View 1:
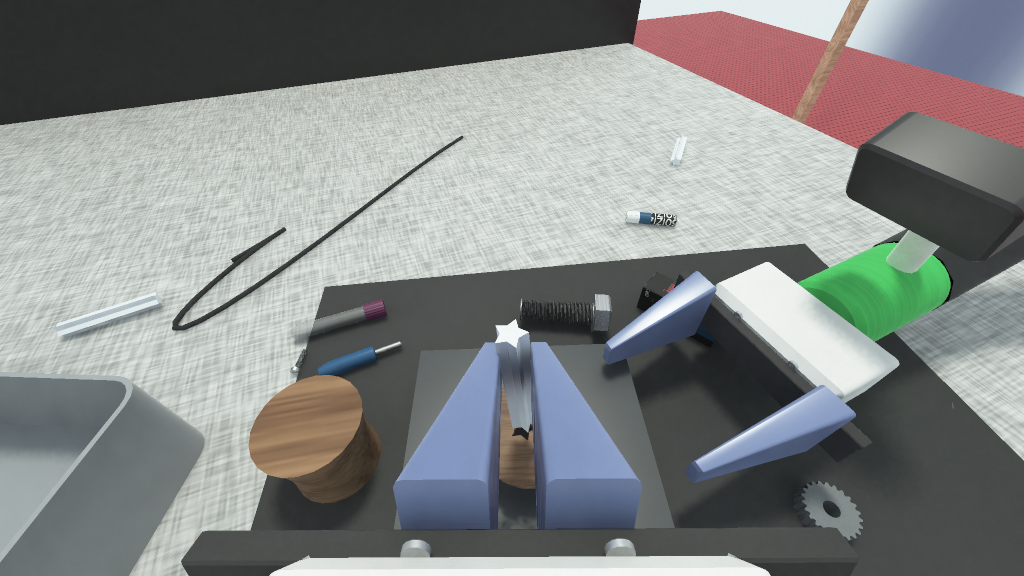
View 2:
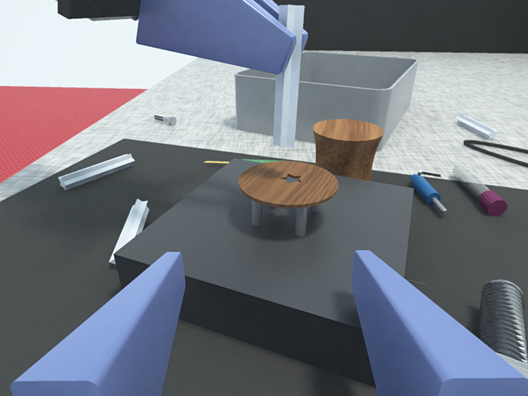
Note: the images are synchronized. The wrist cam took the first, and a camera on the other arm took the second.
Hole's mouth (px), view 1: (522, 427)
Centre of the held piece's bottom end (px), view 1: (523, 420)
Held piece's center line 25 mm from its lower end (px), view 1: (518, 389)
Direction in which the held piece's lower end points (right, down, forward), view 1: [0.09, 0.69, 0.72]
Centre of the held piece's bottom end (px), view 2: (284, 145)
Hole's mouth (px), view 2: (291, 178)
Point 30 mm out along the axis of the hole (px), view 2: (294, 119)
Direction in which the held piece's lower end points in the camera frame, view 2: [-0.03, 0.91, 0.42]
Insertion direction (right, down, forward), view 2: [-0.01, 0.87, 0.48]
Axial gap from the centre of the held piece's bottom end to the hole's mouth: 17 mm
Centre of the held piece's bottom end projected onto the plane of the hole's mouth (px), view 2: (283, 176)
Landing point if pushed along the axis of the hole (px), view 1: (523, 437)
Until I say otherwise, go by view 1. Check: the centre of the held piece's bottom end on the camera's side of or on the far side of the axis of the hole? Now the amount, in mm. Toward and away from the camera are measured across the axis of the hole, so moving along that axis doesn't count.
4 mm to the camera's side
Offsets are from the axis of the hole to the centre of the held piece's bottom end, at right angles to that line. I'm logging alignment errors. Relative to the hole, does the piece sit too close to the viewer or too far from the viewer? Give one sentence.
It sits too close to the viewer.
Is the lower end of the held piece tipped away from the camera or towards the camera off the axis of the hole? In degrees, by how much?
0°
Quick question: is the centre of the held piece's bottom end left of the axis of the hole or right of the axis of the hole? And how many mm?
0 mm
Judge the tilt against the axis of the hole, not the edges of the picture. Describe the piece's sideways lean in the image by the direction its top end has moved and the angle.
Left, 4°
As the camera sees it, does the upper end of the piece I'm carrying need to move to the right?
Yes
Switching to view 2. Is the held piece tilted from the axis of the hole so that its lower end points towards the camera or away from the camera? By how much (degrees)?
4° towards
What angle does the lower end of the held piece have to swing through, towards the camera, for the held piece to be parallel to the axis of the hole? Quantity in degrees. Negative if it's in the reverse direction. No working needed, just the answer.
-4
